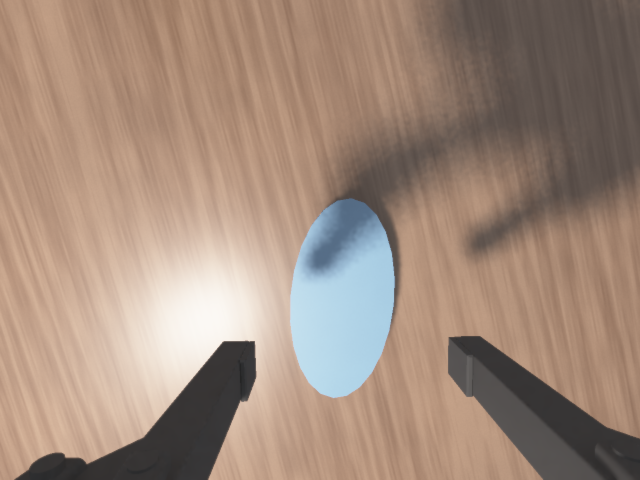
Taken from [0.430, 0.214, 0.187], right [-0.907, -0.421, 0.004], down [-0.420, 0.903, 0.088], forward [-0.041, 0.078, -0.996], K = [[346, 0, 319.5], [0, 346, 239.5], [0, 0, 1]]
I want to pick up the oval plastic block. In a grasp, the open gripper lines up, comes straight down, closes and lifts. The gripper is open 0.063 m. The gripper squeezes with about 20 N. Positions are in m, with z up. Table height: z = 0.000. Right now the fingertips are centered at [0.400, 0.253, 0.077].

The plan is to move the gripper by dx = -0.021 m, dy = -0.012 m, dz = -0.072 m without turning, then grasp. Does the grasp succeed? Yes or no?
No

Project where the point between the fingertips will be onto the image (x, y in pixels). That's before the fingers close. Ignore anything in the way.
[384, 296]
